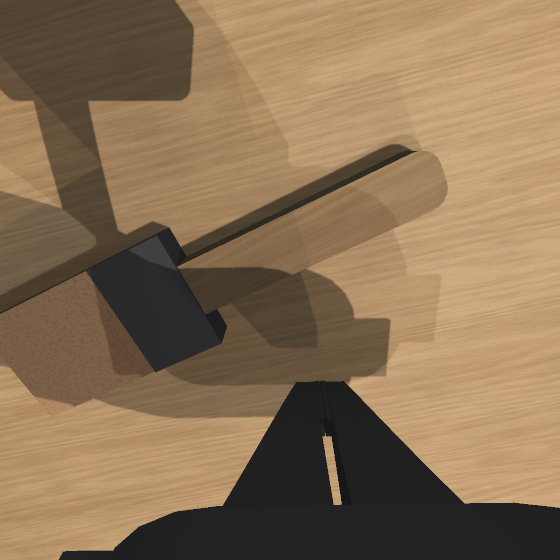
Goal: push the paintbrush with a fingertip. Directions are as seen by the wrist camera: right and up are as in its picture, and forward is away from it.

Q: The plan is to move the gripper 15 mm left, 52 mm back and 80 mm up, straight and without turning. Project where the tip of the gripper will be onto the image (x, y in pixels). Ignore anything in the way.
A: (276, 97)

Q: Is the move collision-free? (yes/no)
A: yes

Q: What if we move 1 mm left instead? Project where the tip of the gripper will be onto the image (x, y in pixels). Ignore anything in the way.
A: (317, 388)

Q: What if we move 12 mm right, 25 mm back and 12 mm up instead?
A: (368, 372)

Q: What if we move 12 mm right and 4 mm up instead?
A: (352, 376)
